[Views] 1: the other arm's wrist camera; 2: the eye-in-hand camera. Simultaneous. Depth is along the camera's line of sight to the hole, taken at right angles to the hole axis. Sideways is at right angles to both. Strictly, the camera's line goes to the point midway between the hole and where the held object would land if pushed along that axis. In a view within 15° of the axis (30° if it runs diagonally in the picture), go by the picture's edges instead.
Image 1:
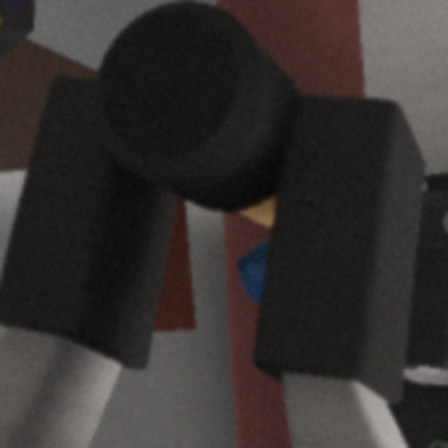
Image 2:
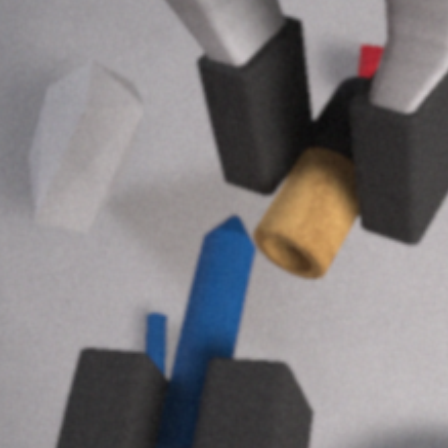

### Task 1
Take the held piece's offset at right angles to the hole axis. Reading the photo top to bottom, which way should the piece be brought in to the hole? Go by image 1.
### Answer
Toward the top
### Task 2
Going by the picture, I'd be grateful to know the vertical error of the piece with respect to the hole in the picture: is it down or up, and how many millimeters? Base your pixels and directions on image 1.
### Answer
Down, 11.5 mm
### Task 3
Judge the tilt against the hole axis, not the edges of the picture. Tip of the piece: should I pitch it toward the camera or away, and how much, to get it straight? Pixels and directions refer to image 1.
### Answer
Toward, 18.4°
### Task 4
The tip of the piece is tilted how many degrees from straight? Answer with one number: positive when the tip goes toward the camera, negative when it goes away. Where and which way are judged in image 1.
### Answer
-18.4°
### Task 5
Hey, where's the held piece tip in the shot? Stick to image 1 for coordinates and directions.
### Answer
(241, 265)
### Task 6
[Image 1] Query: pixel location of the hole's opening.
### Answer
(285, 173)
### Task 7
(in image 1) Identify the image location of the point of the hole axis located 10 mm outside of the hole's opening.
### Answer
(310, 191)
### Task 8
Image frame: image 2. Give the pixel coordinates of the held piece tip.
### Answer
(235, 218)
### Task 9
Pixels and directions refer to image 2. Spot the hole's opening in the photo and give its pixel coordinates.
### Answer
(287, 255)
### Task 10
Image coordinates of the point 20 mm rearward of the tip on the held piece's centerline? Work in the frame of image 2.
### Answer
(205, 349)
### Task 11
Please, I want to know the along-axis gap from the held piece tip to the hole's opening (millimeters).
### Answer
2.3
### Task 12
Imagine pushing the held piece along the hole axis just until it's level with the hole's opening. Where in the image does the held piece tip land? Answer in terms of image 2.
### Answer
(244, 205)
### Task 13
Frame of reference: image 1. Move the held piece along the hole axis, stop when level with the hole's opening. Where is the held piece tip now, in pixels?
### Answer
(234, 262)
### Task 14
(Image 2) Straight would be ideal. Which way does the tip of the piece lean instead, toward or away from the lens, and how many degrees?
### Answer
Away from the lens, 10.7°
